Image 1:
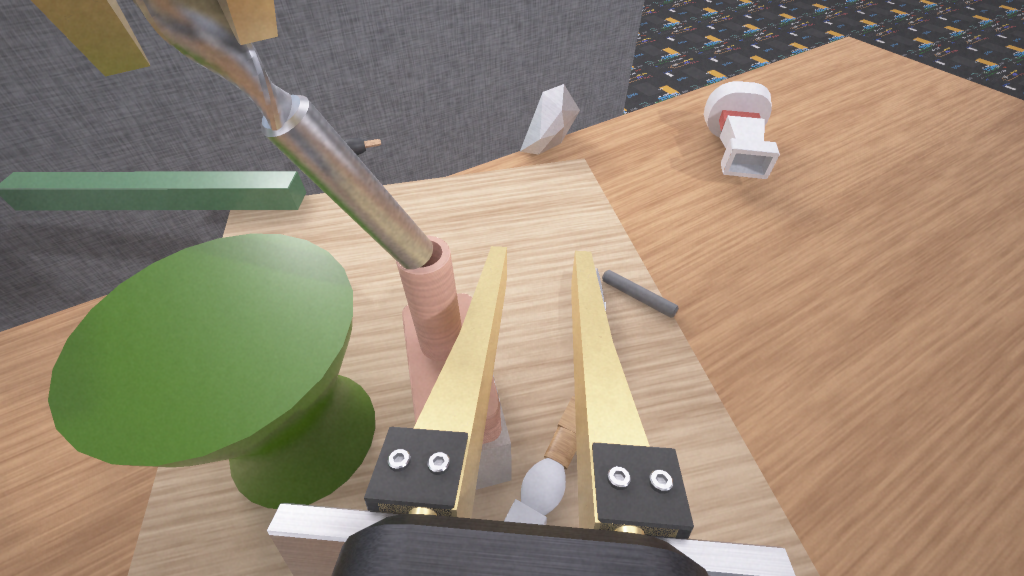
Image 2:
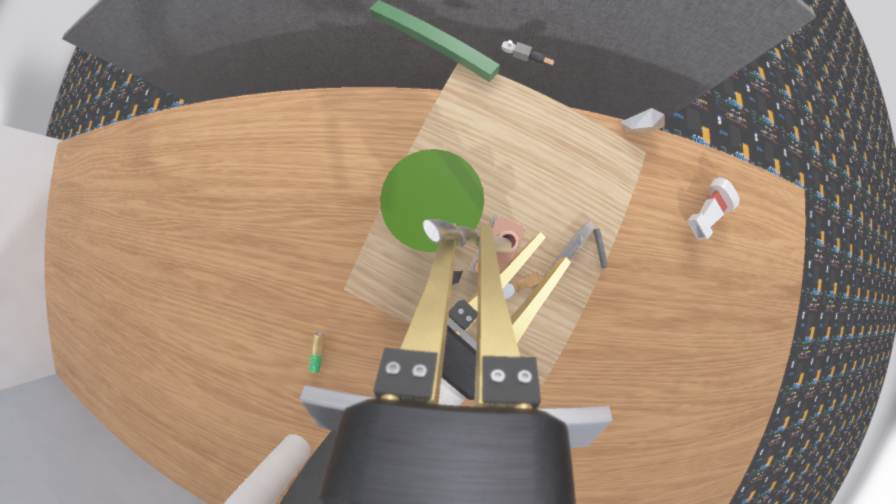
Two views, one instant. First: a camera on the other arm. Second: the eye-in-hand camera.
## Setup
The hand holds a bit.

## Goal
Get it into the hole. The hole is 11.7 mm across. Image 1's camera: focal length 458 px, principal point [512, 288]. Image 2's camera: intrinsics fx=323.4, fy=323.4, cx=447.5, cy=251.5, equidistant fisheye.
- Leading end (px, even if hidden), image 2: [505, 245]
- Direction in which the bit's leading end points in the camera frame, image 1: [0.32, 0.45, 0.83]
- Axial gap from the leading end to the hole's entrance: 3.9 mm
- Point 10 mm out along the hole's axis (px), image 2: [510, 240]
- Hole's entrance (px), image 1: [422, 253]
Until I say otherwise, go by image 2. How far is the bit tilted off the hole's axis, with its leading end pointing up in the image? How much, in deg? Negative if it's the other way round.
-2
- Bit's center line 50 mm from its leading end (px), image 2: [483, 241]
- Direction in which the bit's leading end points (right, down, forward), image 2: [0.42, 0.03, 0.91]
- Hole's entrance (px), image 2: [508, 241]
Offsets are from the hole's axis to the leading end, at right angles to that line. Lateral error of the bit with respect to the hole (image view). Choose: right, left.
Left
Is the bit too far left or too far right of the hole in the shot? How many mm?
Left, 3.0 mm
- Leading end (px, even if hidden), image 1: [417, 254]
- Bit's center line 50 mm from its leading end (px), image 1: [292, 123]
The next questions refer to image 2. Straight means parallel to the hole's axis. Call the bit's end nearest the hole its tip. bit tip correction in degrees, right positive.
-22
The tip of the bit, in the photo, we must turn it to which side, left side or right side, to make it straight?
left
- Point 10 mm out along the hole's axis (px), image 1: [417, 228]
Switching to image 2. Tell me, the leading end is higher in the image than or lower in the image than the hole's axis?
Lower
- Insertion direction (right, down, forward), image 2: [0.06, -0.01, 1.00]
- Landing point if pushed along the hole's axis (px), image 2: [504, 245]
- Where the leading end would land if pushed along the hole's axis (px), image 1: [419, 264]
